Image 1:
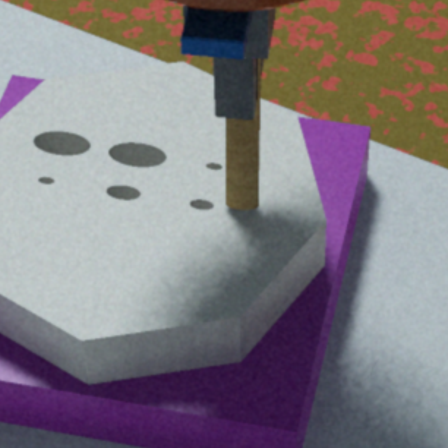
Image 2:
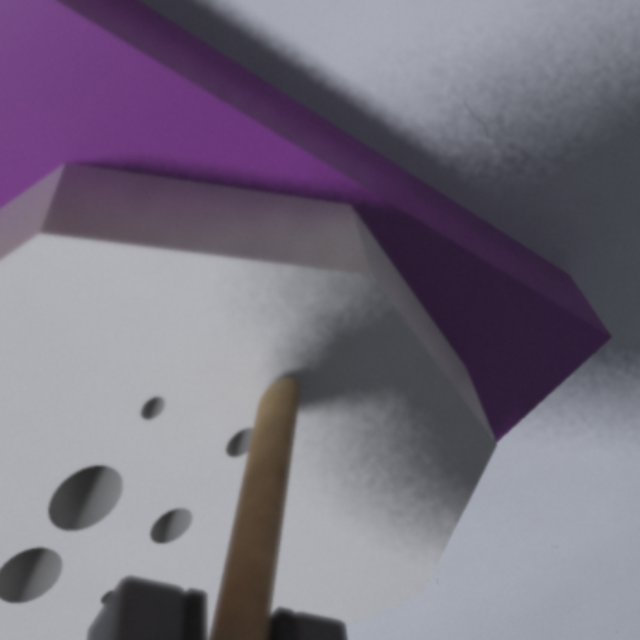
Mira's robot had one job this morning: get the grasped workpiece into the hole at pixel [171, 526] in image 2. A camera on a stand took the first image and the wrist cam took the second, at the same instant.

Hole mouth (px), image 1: [123, 192]
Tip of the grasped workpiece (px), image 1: [241, 204]
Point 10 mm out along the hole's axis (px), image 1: [121, 170]
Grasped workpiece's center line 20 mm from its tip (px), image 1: [242, 150]
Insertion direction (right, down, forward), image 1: [0.01, 0.64, 0.76]
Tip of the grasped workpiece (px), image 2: [278, 400]
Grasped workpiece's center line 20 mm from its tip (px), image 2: [263, 491]
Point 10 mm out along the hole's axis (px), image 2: [168, 573]
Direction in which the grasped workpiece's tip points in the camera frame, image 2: [0.05, -0.52, 0.85]
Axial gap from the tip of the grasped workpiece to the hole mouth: 1.9 mm
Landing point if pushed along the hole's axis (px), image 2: [277, 393]
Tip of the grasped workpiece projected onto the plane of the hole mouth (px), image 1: [242, 208]
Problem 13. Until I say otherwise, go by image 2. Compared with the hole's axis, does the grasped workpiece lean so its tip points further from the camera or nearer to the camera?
Further
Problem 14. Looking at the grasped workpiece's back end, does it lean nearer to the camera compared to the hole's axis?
Yes
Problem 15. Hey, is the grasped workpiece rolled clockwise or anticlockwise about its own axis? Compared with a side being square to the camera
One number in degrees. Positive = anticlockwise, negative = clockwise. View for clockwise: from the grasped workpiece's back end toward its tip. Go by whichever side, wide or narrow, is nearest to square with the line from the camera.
-20.3
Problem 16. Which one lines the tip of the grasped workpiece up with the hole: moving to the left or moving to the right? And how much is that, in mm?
18.4 mm left
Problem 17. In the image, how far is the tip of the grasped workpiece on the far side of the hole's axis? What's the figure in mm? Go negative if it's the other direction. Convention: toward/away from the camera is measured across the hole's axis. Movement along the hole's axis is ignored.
-32.7
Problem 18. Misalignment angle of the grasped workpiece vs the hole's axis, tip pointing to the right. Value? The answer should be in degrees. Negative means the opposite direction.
10.2
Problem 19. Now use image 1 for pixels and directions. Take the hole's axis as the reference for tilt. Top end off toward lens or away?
away
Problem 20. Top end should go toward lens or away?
toward
